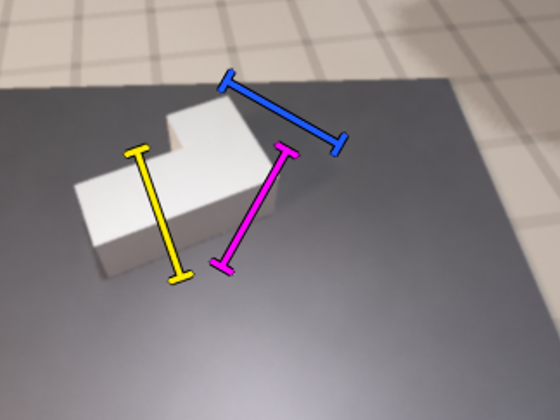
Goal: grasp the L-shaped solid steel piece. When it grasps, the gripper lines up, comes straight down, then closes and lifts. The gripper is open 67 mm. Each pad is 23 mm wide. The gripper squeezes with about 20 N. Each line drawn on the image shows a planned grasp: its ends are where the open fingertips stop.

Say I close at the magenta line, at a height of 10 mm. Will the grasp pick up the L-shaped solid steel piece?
No
